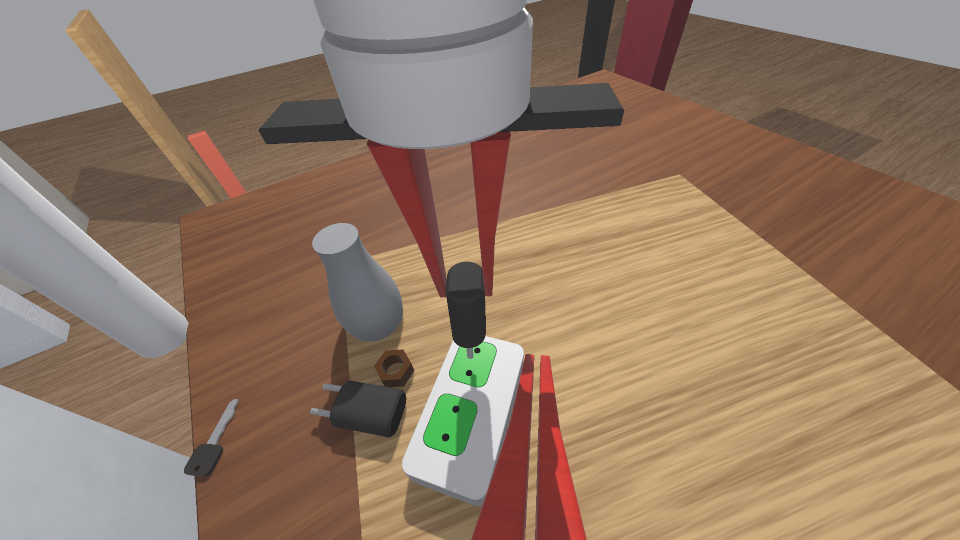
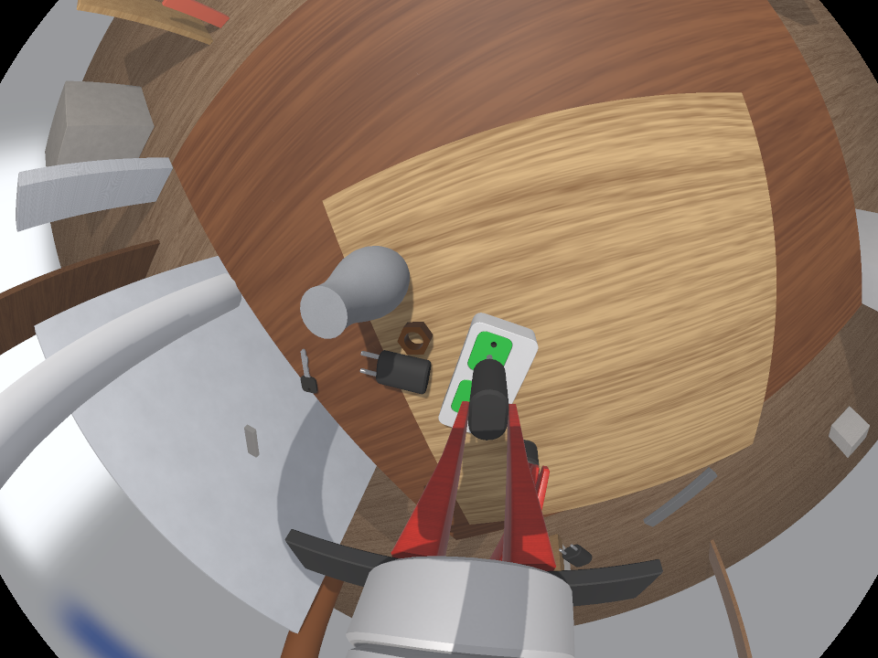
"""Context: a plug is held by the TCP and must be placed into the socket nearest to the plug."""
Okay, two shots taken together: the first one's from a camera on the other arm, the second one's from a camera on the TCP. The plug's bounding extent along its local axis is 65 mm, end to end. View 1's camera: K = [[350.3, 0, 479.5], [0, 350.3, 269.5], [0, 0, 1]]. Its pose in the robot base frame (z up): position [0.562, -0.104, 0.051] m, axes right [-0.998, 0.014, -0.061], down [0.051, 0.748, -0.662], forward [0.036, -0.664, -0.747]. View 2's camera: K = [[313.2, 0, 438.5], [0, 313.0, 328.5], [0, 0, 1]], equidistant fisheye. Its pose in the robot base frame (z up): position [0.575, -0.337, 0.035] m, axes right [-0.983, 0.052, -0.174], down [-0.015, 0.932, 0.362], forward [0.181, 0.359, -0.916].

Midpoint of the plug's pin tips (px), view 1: (470, 344)
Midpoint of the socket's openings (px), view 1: (473, 361)
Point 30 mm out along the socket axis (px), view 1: (470, 341)
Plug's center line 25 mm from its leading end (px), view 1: (468, 322)
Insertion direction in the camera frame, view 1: [0.06, 0.66, 0.75]
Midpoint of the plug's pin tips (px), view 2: (488, 369)
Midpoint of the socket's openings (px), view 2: (489, 354)
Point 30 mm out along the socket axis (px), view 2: (488, 373)
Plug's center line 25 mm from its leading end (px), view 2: (488, 384)
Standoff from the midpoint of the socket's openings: 25 mm
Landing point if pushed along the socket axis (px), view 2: (489, 354)
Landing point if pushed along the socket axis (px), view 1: (473, 361)
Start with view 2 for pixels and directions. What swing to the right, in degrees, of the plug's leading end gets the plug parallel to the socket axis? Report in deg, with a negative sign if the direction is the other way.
1
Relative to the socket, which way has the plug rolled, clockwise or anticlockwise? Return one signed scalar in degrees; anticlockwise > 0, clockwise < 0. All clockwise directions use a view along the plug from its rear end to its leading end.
17
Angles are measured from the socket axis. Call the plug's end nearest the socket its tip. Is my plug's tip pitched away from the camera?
Yes.
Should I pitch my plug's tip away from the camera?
No.
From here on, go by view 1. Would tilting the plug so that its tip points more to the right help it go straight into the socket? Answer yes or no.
yes
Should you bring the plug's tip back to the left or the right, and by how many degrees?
The right, 2°
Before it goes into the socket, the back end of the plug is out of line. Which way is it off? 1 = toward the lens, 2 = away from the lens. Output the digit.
2
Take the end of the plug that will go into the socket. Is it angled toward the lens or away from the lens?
Toward the lens
